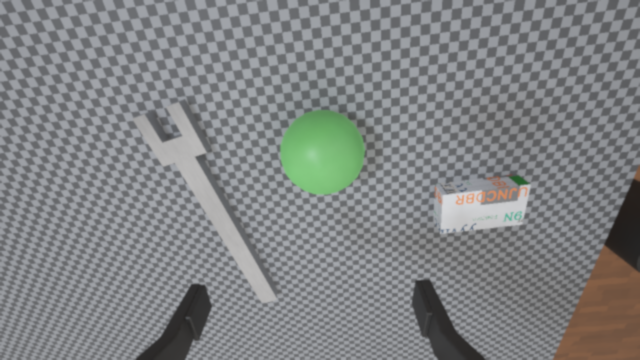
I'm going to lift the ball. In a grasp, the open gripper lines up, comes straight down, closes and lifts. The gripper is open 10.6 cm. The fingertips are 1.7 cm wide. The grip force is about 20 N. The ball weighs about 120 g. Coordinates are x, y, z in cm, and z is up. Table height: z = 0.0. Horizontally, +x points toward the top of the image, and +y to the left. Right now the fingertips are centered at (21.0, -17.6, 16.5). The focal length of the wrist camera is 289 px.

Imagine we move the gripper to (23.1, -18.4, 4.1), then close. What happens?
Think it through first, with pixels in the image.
Open fingertips: (263, 160) and (386, 156)
Their height above the table: 4.1 cm
Way in: clear.
The fingers overlap it by 3.2 cm from their tips.
Width at the pads: 7.1 cm
Once gripped, the pads press on it about 10° from head-on.
Weight: about 120 g
Center of mass: (322, 152), 0.4 cm horizontally from the middle of where it's gripped
The pads can hold that.
Answer: It's held firmly, and lifts cleanly.

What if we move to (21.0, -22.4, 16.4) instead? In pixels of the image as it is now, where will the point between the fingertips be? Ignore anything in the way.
(403, 293)

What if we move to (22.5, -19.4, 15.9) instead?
(344, 264)

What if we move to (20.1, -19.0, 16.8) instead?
(336, 310)

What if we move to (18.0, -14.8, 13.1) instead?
(271, 282)

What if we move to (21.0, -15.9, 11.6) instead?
(286, 233)

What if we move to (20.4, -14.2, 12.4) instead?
(260, 248)

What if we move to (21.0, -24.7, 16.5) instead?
(446, 294)

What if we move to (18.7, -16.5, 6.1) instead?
(302, 214)
